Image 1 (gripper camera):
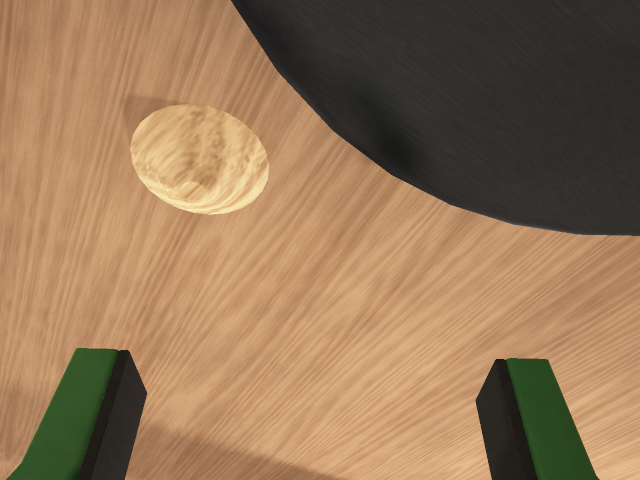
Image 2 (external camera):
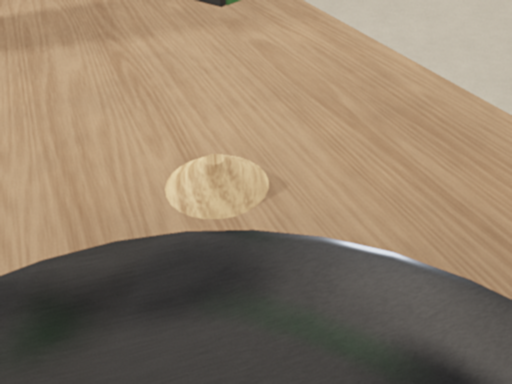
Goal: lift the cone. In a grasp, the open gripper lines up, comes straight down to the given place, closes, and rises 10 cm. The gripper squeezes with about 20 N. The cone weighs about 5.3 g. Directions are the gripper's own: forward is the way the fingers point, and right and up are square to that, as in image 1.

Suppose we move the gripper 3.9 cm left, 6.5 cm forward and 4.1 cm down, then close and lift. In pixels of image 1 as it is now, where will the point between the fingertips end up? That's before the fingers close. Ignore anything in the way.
[210, 274]

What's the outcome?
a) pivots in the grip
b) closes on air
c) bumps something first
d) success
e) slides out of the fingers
b

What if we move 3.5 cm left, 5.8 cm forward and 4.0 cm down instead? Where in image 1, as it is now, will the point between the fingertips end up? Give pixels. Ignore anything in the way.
[217, 287]

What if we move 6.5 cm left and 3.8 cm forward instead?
[85, 250]
